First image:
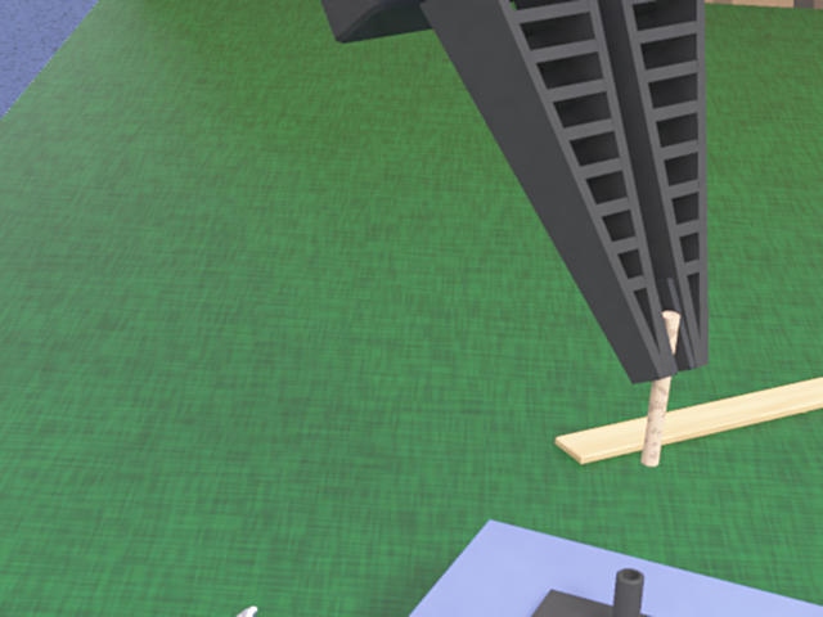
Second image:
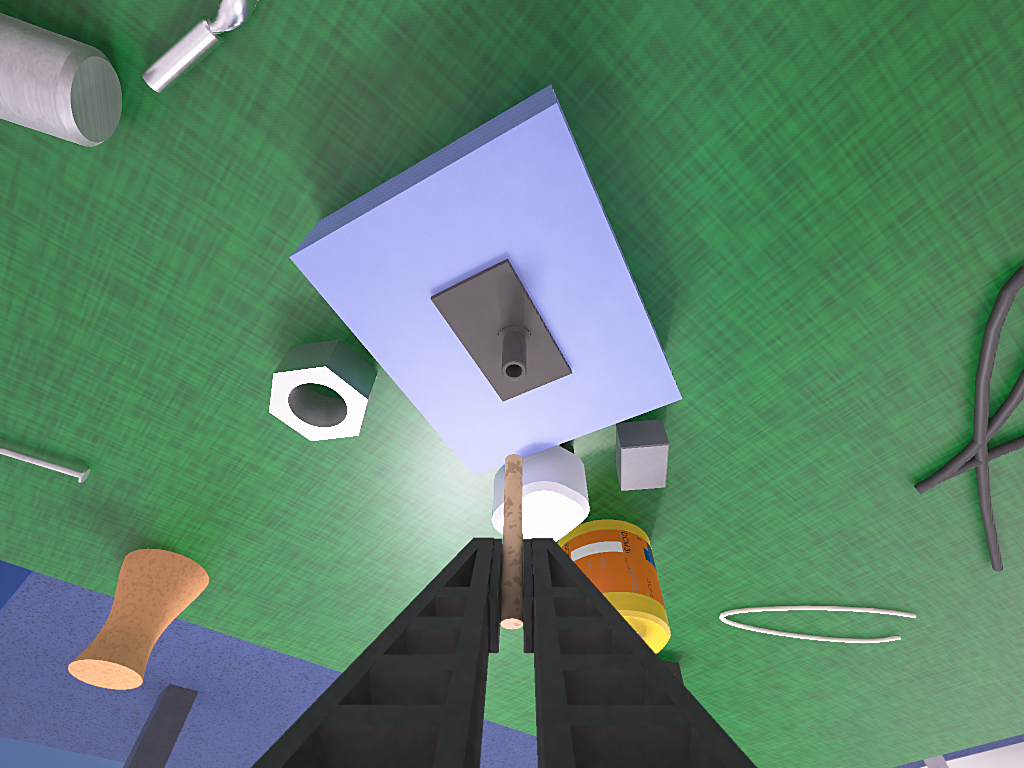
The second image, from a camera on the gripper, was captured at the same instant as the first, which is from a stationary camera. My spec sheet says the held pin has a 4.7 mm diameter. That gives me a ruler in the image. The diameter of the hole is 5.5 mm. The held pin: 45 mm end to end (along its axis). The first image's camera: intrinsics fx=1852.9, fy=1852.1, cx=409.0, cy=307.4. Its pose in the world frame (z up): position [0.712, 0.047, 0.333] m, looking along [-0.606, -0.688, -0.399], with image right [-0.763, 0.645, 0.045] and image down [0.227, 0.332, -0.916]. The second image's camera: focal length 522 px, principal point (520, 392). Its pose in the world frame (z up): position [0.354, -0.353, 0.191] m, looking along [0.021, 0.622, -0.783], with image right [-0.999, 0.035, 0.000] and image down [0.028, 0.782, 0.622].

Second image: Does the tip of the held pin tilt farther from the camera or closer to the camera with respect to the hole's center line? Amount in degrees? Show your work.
Tip at (513, 459)
30 mm back along its center line: (512, 558)
If it were straight, that would be at (512, 555)
The difference has a component of 3.0 px farther from the camera
At about 2.57 px/mm, that's 3.0 / 2.57 = 1.2 mm
Its tail end leans asin(1.2 / 30) = 2° that way, so its tip points closer to the camera
=> 2° closer
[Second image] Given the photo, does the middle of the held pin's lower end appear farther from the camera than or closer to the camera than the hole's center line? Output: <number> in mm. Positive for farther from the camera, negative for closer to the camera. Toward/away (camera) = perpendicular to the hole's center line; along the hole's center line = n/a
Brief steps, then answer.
The second image: tip at (513, 459), hole at (514, 371)
The first image: tip at (649, 461), hole at (630, 574)
Let g be the gap along the axis, d the offset away from the second image's camera, and s the offset to the right in the second image
s ≈ 0.3 mm
In the second image it looks 24.2 mm out along the axis: 0.59 g + 0.81 d = 24.2
In the first image it looks 31.6 mm out along the axis: 0.86 g - 0.35 d + 0.38 s = 31.6
Solving: g = 37.6 mm, d = 2.5 mm
=> +2.5
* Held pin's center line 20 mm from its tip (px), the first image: (658, 398)
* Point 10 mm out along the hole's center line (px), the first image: (633, 544)
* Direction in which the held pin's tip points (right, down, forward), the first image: [-0.07, 0.90, 0.43]
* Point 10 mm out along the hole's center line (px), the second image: (513, 389)
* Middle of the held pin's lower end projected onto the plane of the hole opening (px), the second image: (514, 376)
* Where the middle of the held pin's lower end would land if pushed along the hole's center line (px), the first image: (636, 578)
